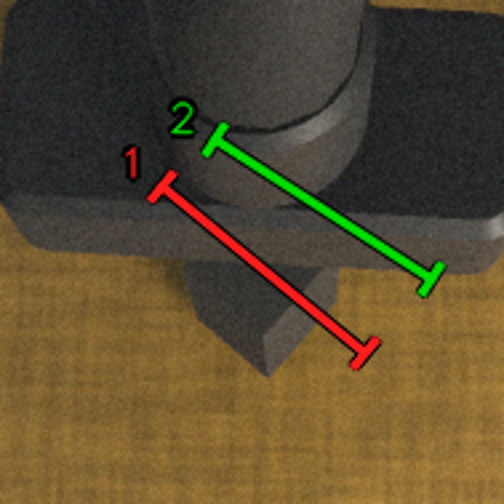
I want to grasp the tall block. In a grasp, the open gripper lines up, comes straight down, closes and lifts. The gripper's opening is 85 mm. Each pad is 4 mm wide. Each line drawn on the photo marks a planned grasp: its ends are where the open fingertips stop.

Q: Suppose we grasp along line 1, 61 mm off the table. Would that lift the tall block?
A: Yes
